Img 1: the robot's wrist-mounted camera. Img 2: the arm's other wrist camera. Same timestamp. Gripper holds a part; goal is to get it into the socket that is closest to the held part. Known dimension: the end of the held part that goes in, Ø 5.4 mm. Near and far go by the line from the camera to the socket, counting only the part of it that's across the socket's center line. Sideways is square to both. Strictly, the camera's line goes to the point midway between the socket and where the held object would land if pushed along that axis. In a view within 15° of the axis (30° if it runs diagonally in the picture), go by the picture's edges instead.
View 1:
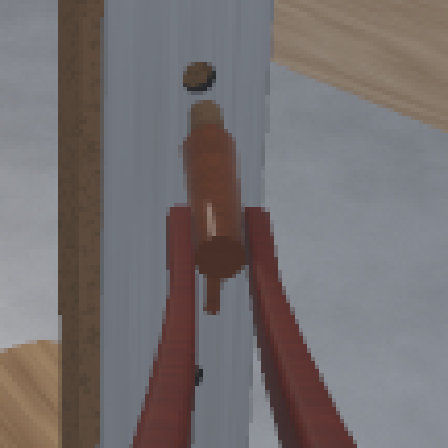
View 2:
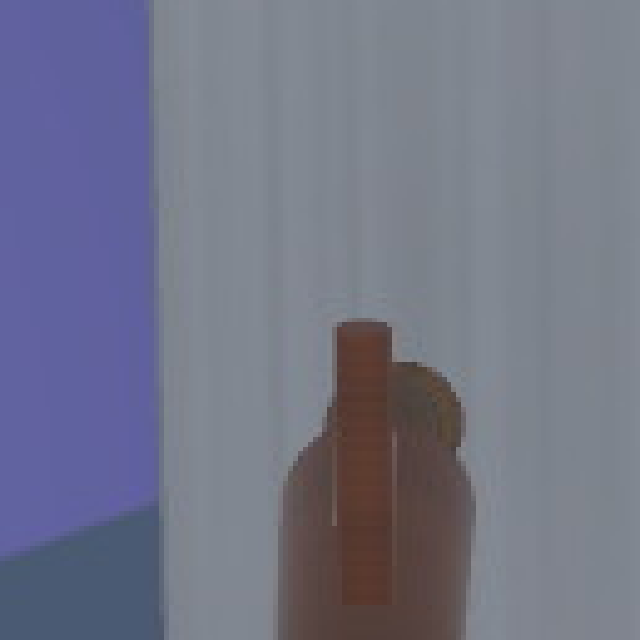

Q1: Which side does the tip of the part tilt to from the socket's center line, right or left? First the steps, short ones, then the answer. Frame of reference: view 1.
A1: Tip at [205, 114]
30 mm back along its center line: [215, 211]
If it were straight, that would be at [259, 206]
The difference has a component of 40.6 px left
At about 7.27 px/mm, that's 40.6 / 7.27 = 5.6 mm
Its back end leans asin(5.6 / 30) = 11° that way, so its tip points right
Answer: Right
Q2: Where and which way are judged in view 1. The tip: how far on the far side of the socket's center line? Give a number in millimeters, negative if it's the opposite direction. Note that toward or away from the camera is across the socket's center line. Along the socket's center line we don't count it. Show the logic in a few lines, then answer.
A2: View 1: tip at [205, 114], socket at [198, 78]
View 2: tip at [383, 425], socket at [404, 419]
Let g be the gap along the axis, d the offset away from view 1's camera, and s the offset to the right in view 1
s ≈ -2.1 mm
In view 1 it looks 5.5 mm out along the axis: 0.46 g + 0.89 d + 0.01 s = 5.5
In view 2 it looks 0.8 mm out along the axis: 0.38 g - 0.42 d + 0.82 s = 0.8
Solving: g = 8.6 mm, d = 1.8 mm
Answer: 1.8
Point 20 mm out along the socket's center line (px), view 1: [230, 130]
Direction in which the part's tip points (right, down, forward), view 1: [-0.01, -0.35, 0.94]
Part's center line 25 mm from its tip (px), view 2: [371, 615]
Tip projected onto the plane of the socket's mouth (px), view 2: [422, 368]
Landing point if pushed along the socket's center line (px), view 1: [192, 92]
